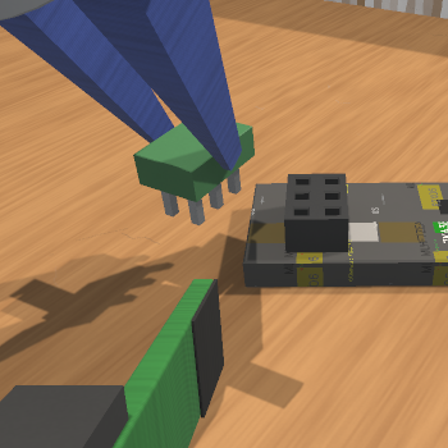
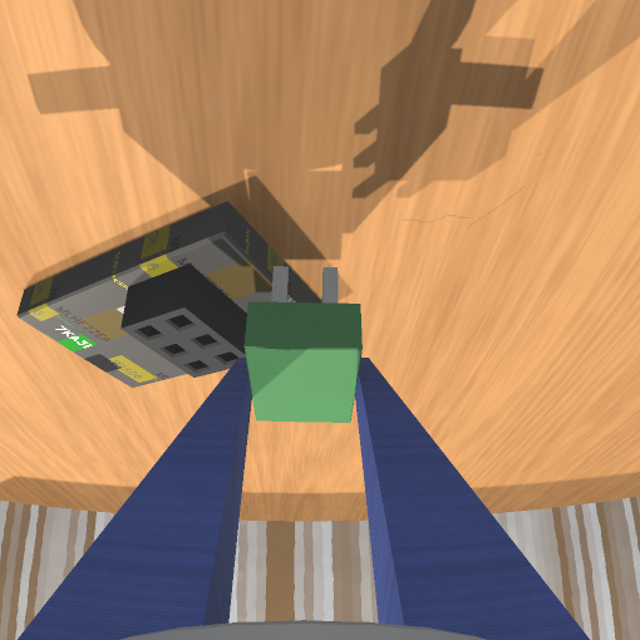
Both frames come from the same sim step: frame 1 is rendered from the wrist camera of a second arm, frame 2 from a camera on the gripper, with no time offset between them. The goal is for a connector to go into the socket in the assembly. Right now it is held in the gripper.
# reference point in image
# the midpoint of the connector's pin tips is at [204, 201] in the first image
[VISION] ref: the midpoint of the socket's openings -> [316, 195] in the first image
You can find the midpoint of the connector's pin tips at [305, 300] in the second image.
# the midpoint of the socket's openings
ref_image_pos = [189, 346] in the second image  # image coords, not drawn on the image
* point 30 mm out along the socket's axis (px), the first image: [315, 122]
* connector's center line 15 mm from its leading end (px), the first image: [199, 167]
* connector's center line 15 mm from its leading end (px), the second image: [304, 349]
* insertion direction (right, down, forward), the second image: [-0.01, -0.81, 0.58]
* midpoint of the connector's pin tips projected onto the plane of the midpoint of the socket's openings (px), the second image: [305, 297]
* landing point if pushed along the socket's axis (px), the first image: [204, 204]
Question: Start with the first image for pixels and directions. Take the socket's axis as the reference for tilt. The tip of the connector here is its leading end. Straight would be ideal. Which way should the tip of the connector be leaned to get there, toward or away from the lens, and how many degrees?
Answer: Toward the lens, 3°
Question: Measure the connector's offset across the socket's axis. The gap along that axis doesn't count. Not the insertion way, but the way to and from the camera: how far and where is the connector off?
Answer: 1.7 mm too close to the camera
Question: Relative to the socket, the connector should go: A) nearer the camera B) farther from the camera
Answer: B
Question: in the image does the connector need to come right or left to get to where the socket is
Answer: right
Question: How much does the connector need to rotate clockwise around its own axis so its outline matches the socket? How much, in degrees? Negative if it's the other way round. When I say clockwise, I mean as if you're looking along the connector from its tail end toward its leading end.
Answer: -28
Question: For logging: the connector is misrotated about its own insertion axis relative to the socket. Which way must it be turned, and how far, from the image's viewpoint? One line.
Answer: counterclockwise 28 degrees
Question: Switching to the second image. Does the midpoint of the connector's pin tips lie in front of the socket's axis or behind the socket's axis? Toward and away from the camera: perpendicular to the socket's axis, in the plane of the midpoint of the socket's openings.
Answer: in front
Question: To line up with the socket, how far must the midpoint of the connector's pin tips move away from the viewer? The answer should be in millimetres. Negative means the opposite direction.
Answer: 30.1
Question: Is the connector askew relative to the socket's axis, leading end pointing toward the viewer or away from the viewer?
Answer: away
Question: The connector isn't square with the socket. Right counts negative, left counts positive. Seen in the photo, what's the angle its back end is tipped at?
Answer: 2°
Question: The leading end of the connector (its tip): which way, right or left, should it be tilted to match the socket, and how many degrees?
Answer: Left, 2°
